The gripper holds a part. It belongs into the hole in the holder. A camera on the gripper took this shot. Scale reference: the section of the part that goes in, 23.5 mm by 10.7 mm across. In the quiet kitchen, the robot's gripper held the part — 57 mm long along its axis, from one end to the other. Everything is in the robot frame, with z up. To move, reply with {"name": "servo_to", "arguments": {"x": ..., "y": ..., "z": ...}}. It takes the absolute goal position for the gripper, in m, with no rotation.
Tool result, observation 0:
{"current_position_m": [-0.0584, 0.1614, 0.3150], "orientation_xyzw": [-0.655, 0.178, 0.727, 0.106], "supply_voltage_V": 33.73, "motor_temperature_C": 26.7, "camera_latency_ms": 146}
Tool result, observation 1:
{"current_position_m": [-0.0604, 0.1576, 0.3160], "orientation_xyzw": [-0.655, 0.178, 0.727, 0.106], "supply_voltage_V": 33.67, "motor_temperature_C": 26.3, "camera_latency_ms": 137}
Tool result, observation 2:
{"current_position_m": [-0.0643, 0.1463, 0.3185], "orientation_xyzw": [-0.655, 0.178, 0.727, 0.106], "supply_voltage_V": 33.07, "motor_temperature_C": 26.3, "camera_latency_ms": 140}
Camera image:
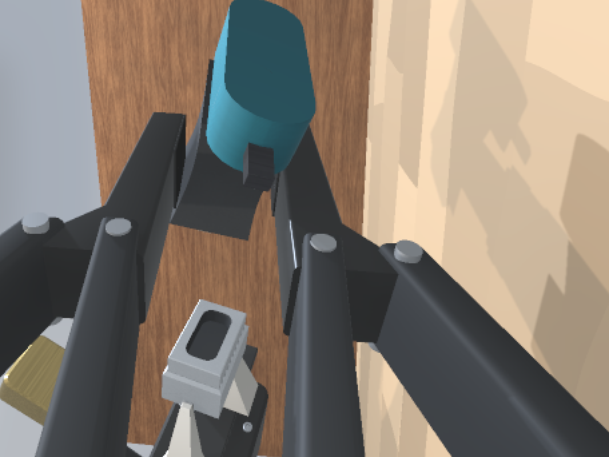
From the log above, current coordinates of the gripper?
[-0.0643, 0.1463, 0.3185]
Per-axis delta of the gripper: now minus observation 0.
[-0.0059, -0.0151, 0.0035]
